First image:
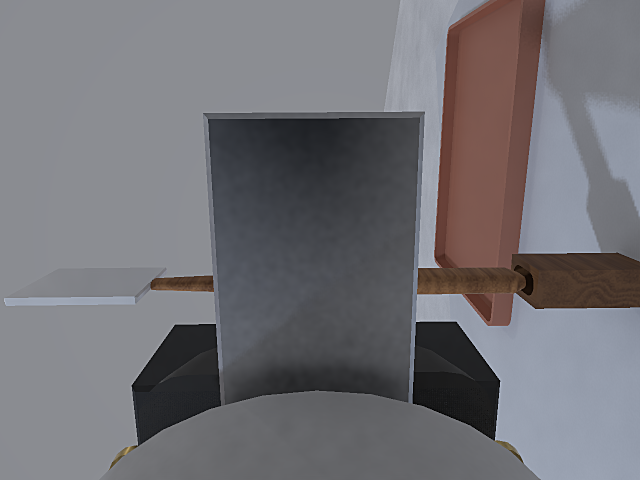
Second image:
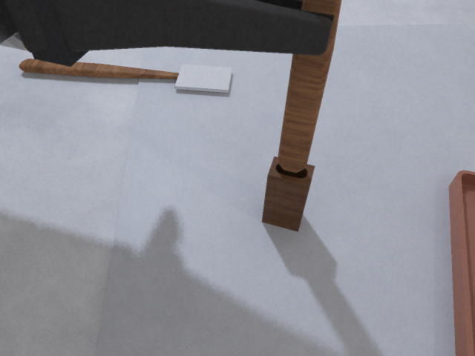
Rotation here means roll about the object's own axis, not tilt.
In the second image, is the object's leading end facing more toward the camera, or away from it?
Away
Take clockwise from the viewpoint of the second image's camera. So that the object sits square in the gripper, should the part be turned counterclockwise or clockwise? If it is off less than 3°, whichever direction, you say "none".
none
